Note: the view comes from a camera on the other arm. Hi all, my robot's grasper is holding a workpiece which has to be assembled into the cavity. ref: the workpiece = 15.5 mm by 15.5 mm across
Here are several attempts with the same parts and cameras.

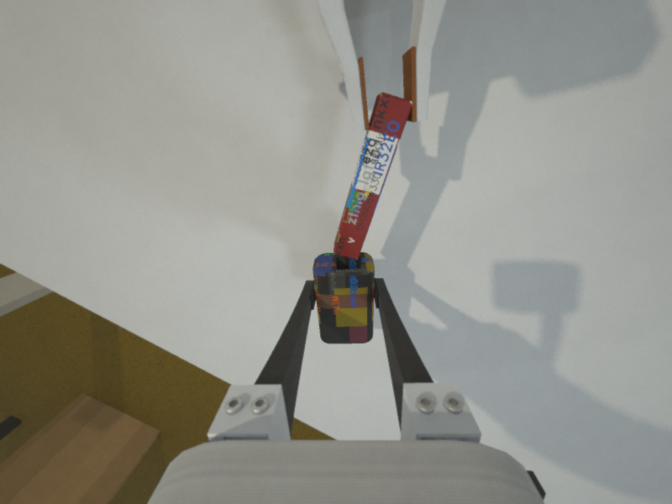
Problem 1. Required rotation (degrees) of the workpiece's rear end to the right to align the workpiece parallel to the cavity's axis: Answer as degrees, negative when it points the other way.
-18
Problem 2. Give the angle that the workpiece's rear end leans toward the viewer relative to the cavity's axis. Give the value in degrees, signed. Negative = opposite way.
-1
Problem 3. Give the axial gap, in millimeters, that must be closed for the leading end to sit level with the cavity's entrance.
9.3 mm

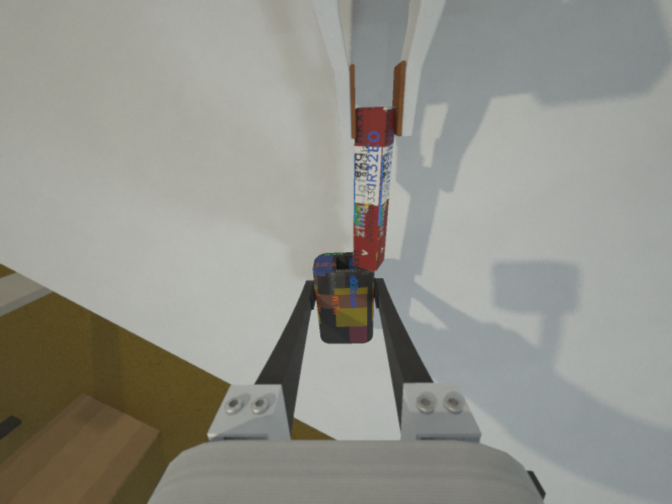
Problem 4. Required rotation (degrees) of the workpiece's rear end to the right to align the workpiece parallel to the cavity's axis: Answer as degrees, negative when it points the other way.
-2
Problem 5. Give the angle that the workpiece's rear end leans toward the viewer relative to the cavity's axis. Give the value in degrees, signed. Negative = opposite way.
0
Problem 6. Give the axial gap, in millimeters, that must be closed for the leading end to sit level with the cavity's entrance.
1.8 mm

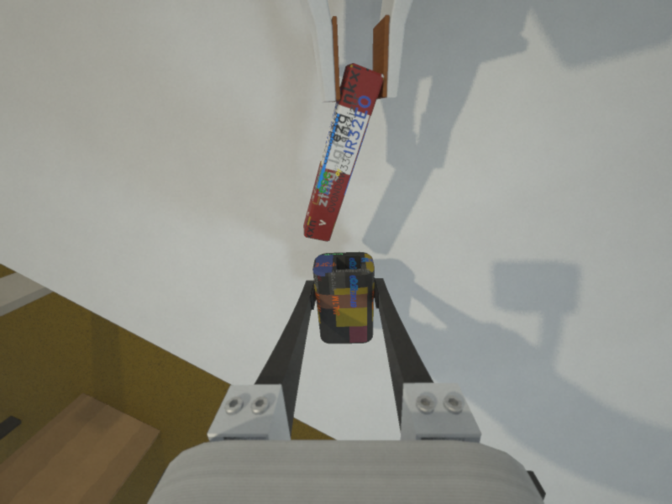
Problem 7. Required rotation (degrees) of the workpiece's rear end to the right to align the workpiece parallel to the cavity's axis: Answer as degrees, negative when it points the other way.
-20
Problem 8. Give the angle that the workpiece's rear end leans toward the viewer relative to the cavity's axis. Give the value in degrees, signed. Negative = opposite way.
3
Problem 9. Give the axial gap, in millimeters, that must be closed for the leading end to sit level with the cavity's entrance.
21.7 mm

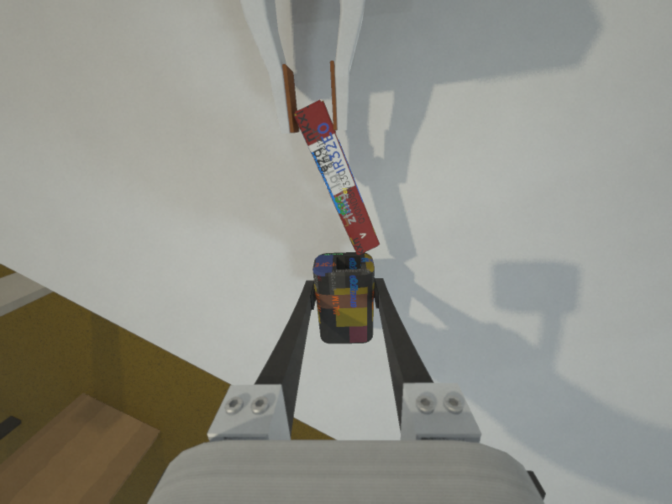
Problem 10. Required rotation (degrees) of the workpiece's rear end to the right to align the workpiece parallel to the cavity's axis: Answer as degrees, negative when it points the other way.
20
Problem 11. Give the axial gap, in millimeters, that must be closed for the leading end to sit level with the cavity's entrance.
9.0 mm

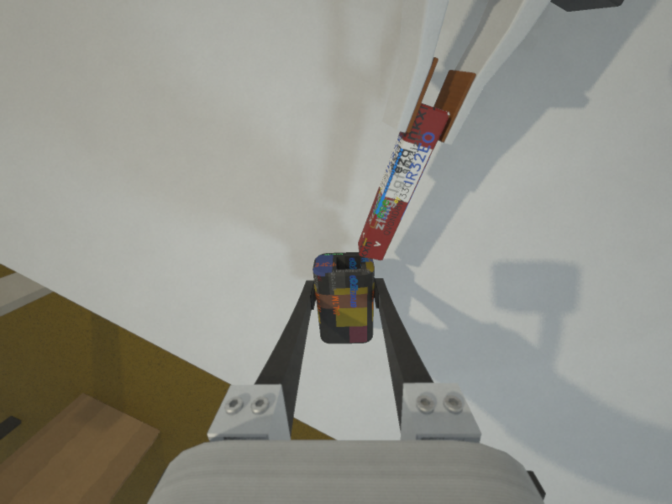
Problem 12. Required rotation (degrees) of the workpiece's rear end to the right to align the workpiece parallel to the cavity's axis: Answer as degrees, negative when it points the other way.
-19
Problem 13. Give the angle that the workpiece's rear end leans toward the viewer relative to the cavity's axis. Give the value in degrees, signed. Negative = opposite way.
5
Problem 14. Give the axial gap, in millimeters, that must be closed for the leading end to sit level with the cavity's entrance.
5.5 mm

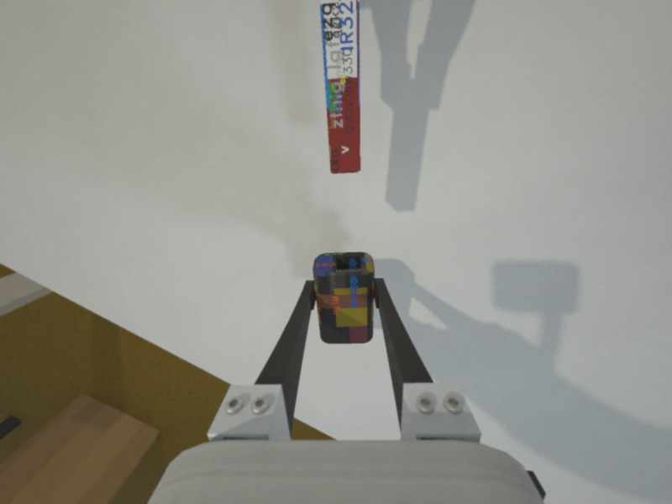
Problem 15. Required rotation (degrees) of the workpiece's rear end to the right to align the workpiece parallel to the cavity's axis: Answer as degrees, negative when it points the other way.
0
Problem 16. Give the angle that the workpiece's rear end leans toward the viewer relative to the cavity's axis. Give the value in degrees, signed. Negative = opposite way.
0
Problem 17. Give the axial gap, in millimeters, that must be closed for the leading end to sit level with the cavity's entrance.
57.3 mm
